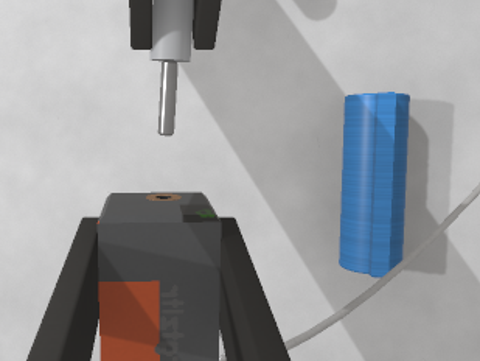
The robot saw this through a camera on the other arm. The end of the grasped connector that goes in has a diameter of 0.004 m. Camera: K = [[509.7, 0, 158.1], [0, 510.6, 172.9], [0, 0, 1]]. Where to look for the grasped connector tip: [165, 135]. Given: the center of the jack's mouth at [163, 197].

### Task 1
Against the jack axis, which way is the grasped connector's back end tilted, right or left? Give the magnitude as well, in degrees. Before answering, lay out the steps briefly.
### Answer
Tip at [165, 135]
30 mm back along its center line: [173, 8]
If it were straight, that would be at [165, 8]
The difference has a component of 7.3 px right
At about 4.22 px/mm, that's 7.3 / 4.22 = 1.7 mm
Its back end leans asin(1.7 / 30) = 3° that way, so its tip points left
Final answer: right, 3°
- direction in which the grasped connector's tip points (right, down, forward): [-0.05, 0.99, 0.15]
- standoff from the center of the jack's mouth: 15.2 mm
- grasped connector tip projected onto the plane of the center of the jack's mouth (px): [165, 196]
